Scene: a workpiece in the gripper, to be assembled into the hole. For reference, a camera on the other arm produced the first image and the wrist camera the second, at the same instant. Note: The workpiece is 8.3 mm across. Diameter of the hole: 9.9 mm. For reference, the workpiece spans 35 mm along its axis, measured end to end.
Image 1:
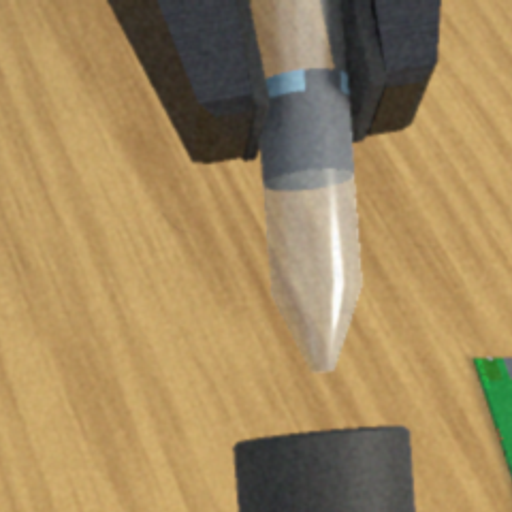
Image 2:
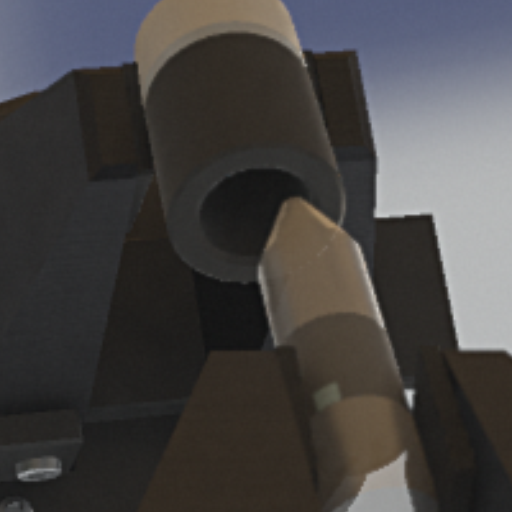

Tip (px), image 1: (322, 372)
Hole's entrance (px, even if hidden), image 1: (320, 434)
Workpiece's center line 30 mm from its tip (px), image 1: (297, 39)
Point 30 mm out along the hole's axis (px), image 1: (294, 90)
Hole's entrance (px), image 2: (257, 217)
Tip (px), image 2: (293, 207)
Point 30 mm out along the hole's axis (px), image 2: (320, 470)
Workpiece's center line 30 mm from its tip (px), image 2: (368, 475)
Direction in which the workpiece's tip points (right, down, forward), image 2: [-0.10, -0.70, 0.71]
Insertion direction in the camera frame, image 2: [-0.10, -0.70, 0.71]
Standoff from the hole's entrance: 6.0 mm
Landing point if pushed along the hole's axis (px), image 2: (281, 162)
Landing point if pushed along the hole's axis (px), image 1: (327, 437)
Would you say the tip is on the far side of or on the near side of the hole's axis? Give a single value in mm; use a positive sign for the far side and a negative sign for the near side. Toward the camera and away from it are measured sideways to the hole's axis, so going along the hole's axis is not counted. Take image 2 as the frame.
-5.2
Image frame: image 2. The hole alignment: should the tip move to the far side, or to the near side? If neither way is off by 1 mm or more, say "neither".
Far side
